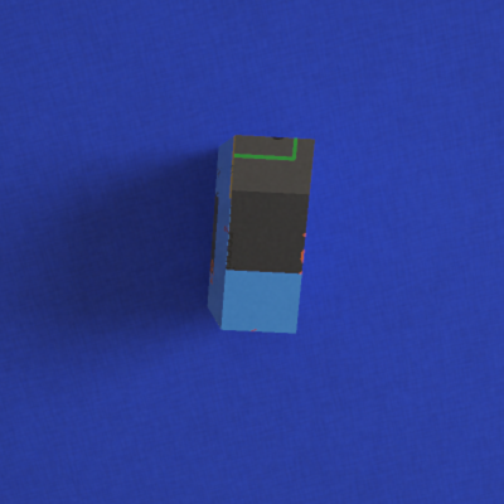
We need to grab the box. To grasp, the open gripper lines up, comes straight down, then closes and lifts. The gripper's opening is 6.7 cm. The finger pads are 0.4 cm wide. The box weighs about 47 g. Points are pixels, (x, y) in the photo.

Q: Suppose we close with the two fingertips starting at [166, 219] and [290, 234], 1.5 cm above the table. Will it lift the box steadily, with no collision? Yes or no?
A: Yes
